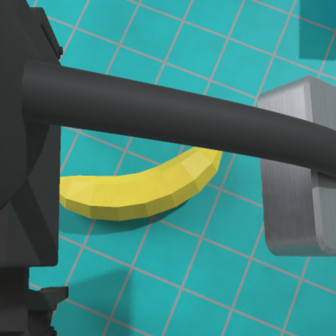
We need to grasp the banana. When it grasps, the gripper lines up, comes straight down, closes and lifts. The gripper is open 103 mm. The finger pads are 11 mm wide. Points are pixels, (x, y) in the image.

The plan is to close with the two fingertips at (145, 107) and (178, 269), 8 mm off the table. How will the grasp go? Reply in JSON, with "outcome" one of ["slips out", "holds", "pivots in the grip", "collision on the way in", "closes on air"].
{"outcome": "holds"}
